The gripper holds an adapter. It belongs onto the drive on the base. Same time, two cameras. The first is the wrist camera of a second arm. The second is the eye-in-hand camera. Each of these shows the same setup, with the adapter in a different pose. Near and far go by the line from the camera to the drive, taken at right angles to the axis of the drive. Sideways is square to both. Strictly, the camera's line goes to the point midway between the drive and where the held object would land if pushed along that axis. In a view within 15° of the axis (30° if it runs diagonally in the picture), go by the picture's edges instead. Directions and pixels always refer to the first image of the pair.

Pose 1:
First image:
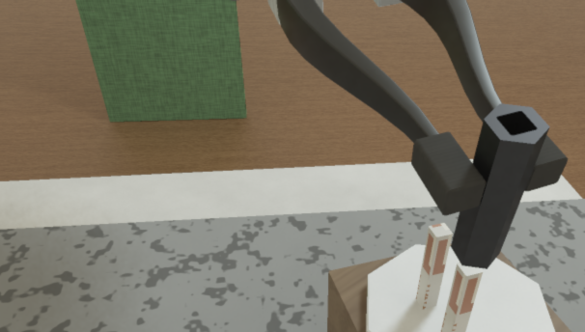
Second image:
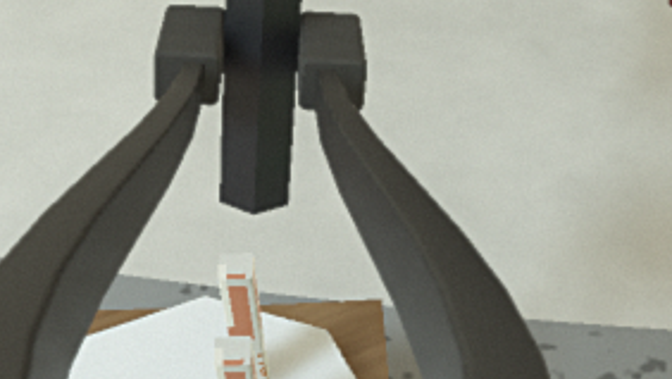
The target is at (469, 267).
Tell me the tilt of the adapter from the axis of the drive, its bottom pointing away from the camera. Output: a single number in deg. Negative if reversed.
13
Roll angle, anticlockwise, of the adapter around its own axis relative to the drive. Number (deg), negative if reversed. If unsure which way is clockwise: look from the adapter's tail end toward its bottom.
0
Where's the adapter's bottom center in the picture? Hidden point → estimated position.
(474, 250)
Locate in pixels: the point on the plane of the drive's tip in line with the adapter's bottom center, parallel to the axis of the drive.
(466, 282)

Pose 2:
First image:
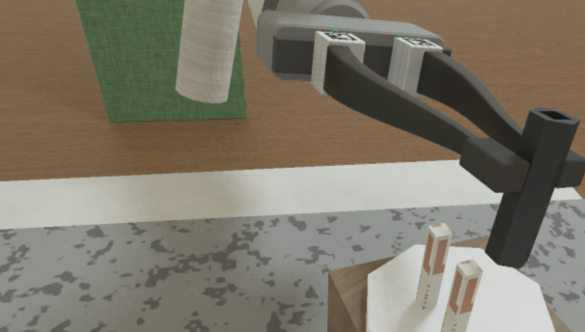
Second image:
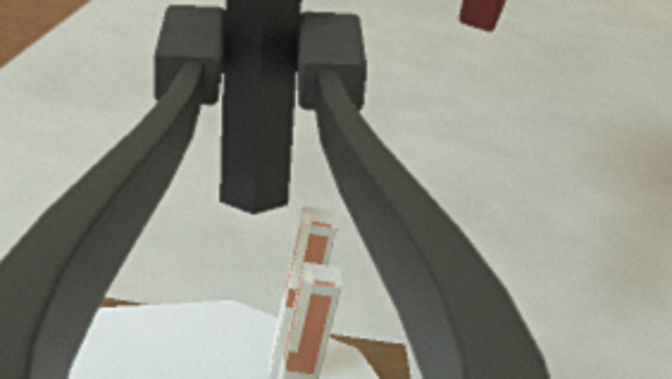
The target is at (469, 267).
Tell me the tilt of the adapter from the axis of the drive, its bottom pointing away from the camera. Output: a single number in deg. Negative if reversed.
-9
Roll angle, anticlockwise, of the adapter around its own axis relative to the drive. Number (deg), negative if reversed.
1
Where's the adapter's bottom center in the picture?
(505, 257)
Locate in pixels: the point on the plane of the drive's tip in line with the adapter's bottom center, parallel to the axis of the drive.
(504, 261)
